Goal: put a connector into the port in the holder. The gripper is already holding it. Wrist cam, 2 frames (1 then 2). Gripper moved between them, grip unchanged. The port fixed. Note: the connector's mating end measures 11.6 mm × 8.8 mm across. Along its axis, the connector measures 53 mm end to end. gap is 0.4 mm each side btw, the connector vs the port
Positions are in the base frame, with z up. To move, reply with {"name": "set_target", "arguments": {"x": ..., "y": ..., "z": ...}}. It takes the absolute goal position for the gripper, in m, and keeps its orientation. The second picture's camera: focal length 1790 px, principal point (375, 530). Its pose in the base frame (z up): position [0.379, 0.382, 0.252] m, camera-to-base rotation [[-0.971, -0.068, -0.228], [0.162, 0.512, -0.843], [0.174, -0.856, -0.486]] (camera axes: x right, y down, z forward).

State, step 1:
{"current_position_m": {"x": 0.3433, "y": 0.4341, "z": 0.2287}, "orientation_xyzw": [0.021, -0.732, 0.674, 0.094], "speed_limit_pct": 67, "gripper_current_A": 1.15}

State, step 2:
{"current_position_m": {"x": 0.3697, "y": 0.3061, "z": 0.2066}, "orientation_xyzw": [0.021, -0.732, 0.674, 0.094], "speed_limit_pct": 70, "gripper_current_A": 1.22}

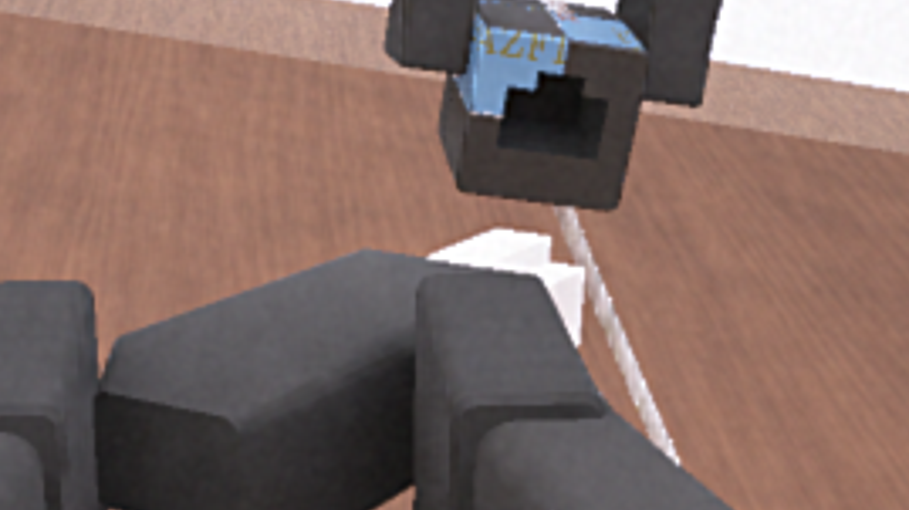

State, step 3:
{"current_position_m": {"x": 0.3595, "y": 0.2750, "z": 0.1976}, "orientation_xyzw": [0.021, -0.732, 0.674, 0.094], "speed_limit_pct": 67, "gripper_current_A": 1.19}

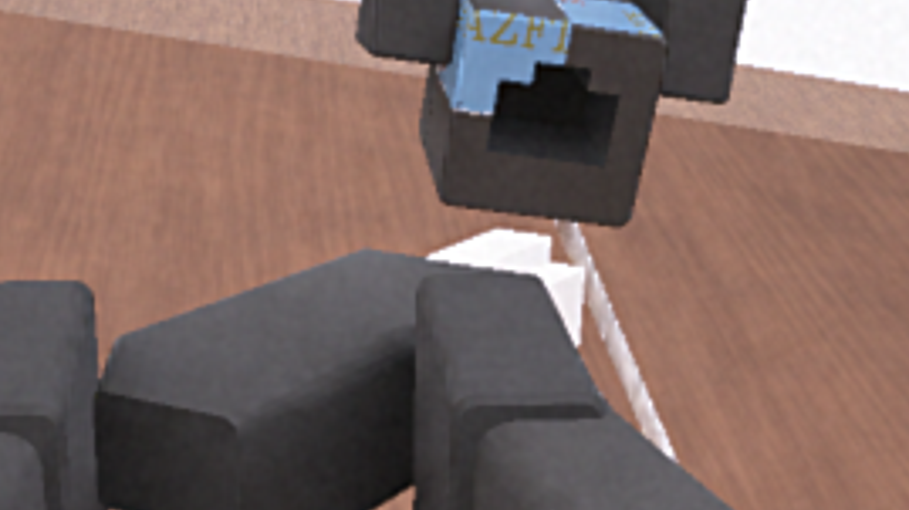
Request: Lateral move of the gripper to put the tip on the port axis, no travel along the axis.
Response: {"name": "set_target", "arguments": {"x": 0.3536, "y": 0.2753, "z": 0.2053}}
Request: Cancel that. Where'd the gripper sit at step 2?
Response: {"x": 0.3697, "y": 0.3061, "z": 0.2066}
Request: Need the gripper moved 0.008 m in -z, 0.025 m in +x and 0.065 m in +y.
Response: {"name": "set_target", "arguments": {"x": 0.3845, "y": 0.3400, "z": 0.1896}}
